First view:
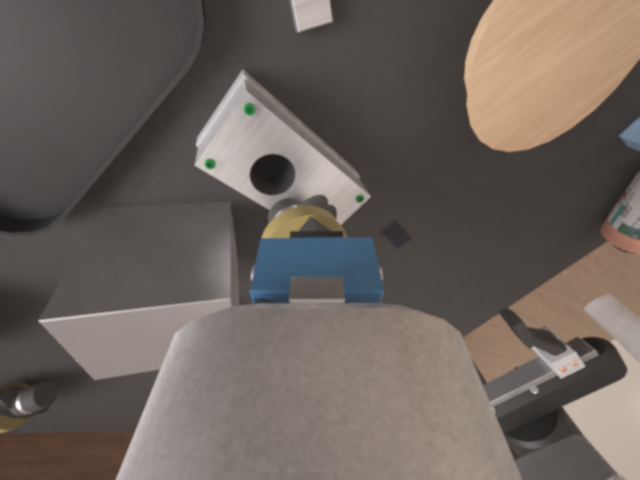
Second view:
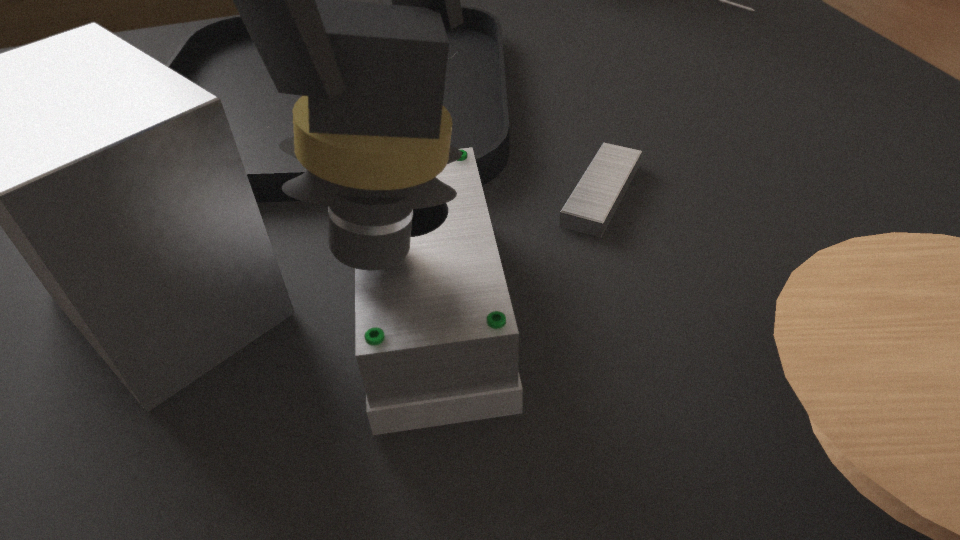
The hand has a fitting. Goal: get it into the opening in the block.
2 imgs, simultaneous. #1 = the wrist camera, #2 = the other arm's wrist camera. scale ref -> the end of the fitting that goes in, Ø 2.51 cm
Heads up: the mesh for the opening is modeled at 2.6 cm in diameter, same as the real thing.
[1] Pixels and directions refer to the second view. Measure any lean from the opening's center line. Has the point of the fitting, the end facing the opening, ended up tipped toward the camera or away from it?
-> Toward the camera
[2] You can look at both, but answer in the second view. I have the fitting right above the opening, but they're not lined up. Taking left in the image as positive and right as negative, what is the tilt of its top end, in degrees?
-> -11°
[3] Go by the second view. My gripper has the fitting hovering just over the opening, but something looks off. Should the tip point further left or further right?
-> Further right.
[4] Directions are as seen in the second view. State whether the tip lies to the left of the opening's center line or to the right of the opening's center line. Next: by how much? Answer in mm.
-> left, 15.2 mm
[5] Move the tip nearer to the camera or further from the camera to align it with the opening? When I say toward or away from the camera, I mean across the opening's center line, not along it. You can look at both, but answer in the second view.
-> further
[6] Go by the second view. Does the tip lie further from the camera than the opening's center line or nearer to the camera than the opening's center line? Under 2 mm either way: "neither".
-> nearer
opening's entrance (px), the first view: [272, 175]
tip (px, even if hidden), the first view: [288, 216]
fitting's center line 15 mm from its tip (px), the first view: [293, 227]
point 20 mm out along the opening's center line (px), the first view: [277, 194]
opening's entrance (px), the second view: [410, 212]
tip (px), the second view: [369, 246]
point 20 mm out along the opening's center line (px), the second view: [404, 164]
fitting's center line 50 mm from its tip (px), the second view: [374, 96]
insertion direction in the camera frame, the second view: [0.04, 0.72, 0.69]
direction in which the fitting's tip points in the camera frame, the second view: [-0.13, 0.78, 0.62]
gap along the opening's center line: 5.9 mm
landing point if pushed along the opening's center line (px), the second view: [372, 260]
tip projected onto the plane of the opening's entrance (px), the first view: [286, 210]
